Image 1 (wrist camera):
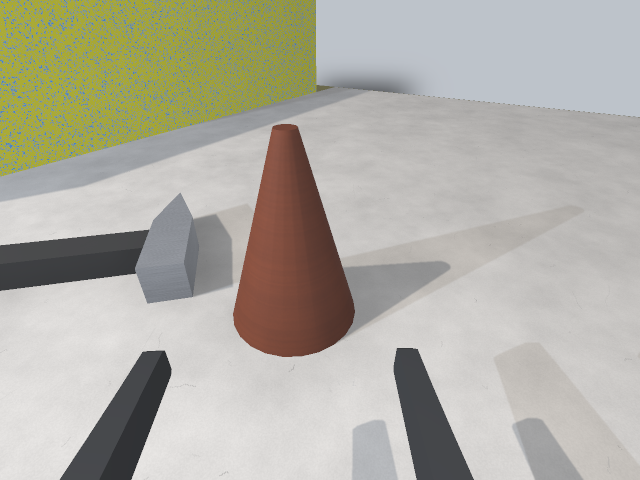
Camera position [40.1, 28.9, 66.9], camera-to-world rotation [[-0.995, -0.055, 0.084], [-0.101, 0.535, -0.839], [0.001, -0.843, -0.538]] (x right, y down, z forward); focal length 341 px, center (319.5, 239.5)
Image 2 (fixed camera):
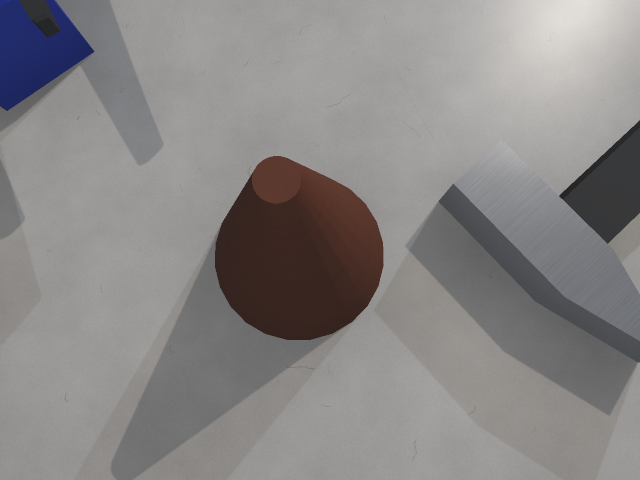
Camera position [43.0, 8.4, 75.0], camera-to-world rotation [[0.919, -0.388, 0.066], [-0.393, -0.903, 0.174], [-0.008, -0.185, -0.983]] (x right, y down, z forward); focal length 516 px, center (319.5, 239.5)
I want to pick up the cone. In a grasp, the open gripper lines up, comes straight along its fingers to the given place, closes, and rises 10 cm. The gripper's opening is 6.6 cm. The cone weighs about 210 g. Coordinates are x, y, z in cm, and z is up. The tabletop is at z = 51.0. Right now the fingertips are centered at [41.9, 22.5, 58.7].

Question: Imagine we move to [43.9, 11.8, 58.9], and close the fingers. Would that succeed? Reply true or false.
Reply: true

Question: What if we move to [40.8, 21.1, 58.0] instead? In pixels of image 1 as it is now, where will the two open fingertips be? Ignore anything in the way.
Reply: [224, 342] and [422, 340]

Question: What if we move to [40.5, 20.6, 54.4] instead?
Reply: [248, 394] and [413, 393]

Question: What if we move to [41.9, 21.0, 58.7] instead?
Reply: [190, 321] and [391, 319]

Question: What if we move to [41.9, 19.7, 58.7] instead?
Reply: [205, 295] and [388, 294]

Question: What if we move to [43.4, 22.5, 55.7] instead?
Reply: [145, 412] and [339, 410]

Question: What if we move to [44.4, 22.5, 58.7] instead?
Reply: [85, 352] and [308, 350]

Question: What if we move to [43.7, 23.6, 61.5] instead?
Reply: [35, 312] and [330, 310]

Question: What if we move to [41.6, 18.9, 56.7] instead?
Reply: [227, 318] and [387, 317]
